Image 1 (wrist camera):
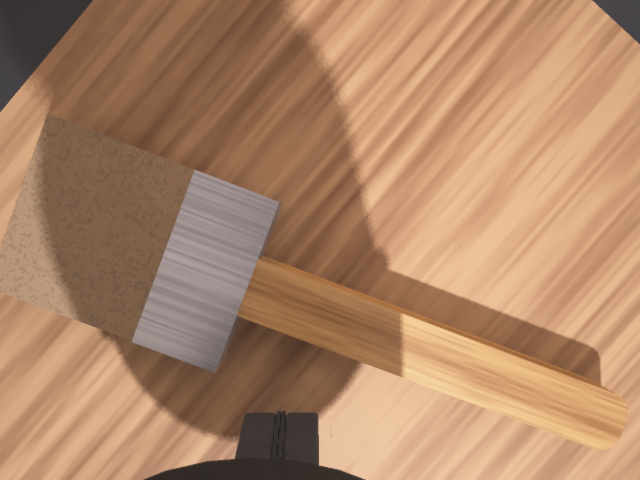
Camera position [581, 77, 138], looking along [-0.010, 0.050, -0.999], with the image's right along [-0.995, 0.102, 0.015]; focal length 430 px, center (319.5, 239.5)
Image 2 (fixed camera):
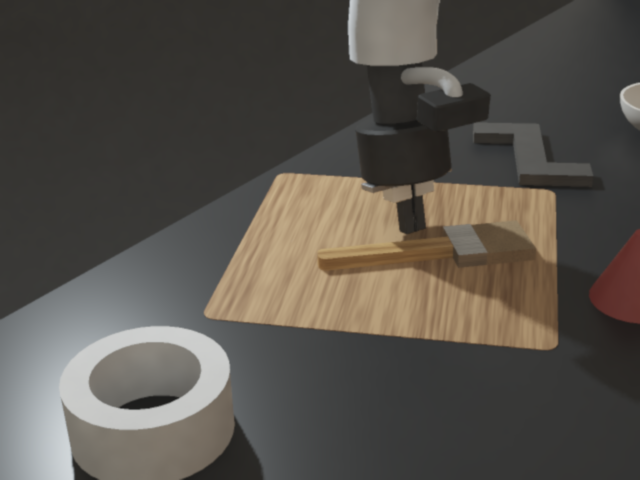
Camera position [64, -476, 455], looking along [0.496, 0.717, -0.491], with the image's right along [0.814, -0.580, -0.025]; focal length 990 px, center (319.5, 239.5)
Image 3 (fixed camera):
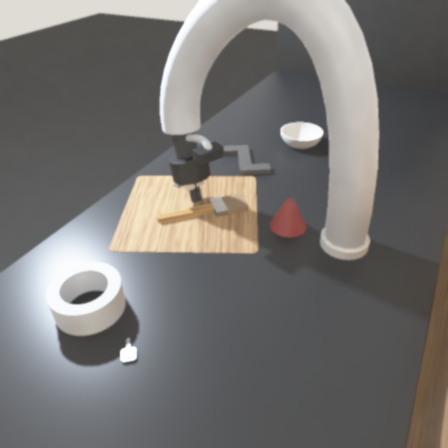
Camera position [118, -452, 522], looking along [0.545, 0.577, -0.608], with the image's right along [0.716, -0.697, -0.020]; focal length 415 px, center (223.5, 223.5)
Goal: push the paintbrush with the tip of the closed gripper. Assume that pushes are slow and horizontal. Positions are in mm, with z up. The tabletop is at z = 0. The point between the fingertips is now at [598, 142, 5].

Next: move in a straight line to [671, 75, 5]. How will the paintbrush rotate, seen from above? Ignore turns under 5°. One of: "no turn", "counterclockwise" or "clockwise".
clockwise

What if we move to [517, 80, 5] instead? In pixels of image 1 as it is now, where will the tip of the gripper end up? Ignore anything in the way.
[520, 205]

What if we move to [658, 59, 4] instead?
[58, 186]
